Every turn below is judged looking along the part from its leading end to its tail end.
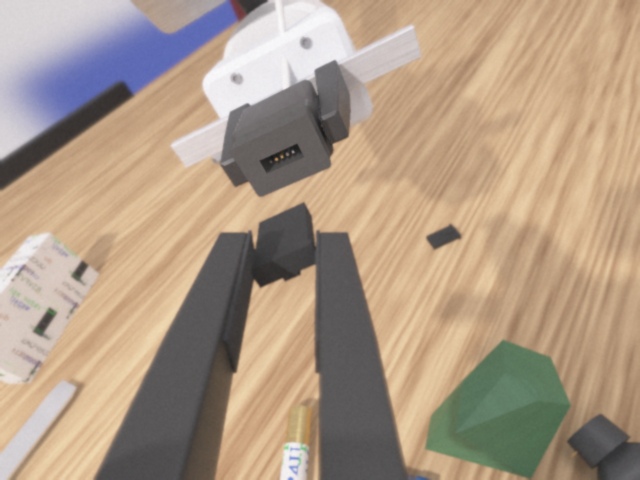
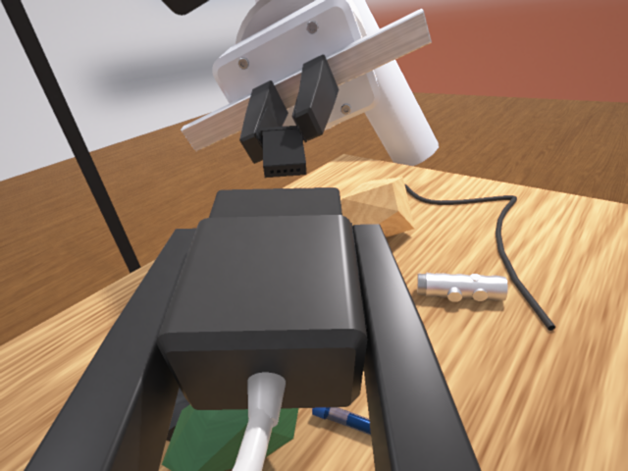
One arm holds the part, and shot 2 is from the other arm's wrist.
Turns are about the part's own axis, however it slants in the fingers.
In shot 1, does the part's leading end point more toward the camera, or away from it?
Away
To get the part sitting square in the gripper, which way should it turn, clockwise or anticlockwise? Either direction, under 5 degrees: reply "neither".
Anticlockwise
